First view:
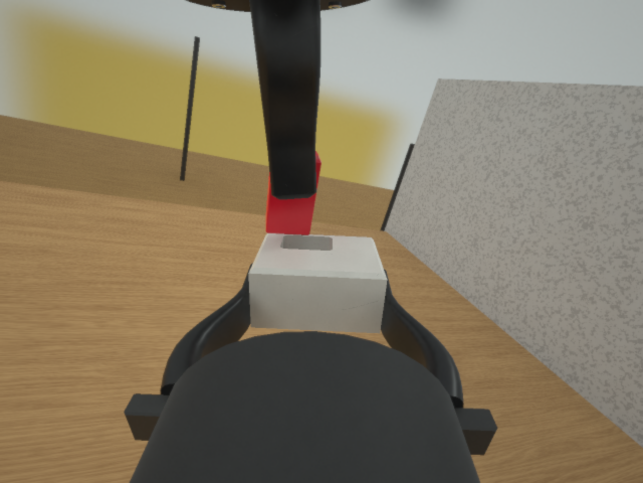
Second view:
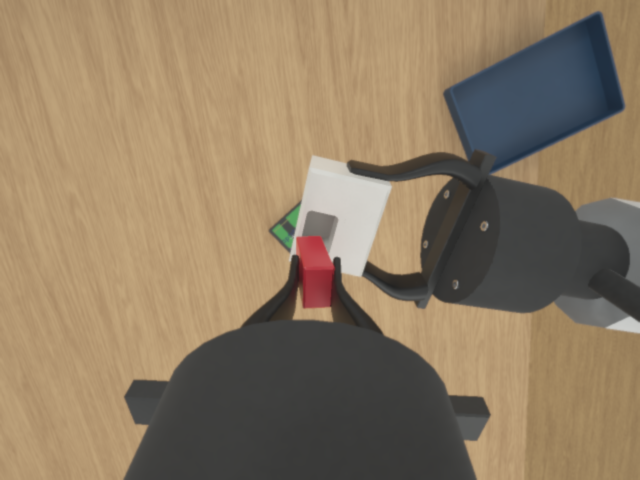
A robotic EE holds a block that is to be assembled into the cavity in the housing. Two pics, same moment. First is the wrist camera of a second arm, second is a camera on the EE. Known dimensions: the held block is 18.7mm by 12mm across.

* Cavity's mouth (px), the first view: [307, 242]
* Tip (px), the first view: [287, 228]
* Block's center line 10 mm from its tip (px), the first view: [289, 207]
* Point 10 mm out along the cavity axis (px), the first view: [307, 220]
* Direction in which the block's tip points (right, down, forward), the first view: [-0.16, 0.83, 0.53]
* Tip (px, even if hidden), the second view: [307, 253]
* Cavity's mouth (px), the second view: [318, 233]
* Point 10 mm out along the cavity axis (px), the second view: [317, 243]
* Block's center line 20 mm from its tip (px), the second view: [313, 272]
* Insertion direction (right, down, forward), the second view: [0.03, -0.45, 0.89]
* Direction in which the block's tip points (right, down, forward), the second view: [-0.15, -0.37, 0.91]
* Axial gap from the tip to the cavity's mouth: 5 mm
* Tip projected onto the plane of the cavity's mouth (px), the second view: [308, 248]
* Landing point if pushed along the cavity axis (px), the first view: [287, 238]

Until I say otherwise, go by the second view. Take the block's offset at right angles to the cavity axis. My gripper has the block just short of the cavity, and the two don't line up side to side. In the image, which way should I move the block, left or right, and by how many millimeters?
Right, 4 mm

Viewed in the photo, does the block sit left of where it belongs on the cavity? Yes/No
Yes

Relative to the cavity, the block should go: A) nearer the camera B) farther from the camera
A

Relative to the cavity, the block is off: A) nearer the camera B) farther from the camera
B

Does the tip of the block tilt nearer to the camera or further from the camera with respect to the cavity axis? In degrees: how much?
6 degrees further

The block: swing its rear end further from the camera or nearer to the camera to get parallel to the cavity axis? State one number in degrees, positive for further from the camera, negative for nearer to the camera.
6

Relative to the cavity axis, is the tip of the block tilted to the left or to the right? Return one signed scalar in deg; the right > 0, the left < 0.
-10

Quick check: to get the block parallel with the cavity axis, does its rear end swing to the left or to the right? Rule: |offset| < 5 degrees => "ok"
Left

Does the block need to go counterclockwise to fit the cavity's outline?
No

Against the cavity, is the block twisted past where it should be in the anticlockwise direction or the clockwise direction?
anticlockwise

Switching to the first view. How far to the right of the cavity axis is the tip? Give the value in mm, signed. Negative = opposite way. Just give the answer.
-9
